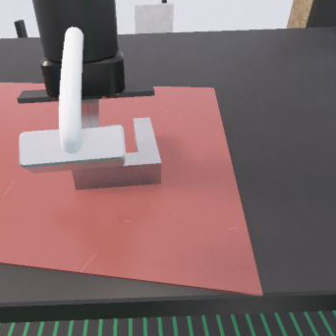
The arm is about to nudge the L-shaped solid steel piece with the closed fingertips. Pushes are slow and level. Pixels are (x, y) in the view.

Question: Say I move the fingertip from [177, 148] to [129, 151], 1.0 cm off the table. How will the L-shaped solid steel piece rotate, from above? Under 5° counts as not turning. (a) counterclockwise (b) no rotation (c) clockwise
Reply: a
